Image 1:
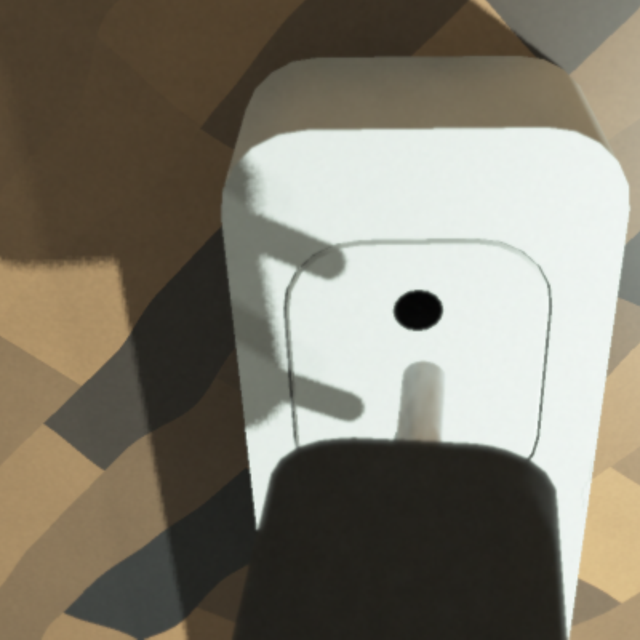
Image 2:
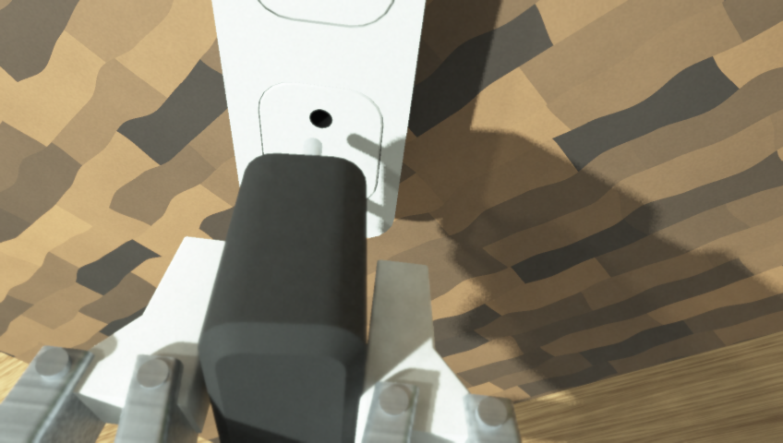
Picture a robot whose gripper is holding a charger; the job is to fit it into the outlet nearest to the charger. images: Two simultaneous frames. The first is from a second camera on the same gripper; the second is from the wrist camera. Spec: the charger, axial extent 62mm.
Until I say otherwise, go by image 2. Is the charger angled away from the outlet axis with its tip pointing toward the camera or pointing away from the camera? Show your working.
If it were straight, the charger would be seen about 43° from end-on
It's seen about 38° from end-on
Its tail end leans 43 - 38 = 5° toward the camera, so its tip points away from the camera
Answer: Away
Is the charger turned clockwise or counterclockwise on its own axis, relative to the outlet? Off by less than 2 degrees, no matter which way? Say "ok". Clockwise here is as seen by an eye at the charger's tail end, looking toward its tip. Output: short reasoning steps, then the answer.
Across its tip, its midline runs from (304, 177) to (321, 178)
Matched to the outlet, that would run from (304, 177) to (321, 178)
So it's rolled about 0°
Answer: ok
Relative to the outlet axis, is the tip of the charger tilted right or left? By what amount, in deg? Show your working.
Tip at (313, 177)
50 mm back along its center line: (292, 354)
If it were straight, that would be at (265, 365)
The difference has a component of 23.2 px right
At about 5.77 px/mm, that's 23.2 / 5.77 = 4.0 mm
Its tail end leans asin(4.0 / 50) = 5° that way, so its tip points left
Answer: Left, 5 degrees
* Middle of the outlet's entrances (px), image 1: (417, 377)
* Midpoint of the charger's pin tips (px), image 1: (423, 438)
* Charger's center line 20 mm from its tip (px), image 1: (411, 599)
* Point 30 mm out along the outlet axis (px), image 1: (431, 583)
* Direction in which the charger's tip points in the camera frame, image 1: [0.07, -0.60, 0.80]
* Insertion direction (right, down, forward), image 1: [-0.03, -0.53, 0.85]
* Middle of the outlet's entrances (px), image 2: (321, 149)
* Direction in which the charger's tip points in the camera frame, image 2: [-0.03, -0.68, 0.73]
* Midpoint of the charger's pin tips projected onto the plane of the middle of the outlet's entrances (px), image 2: (320, 149)
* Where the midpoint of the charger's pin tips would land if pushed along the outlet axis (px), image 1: (419, 377)
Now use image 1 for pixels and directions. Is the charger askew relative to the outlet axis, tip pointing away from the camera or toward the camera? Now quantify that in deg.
Toward, 5 degrees
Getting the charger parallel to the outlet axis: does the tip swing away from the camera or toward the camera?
Away
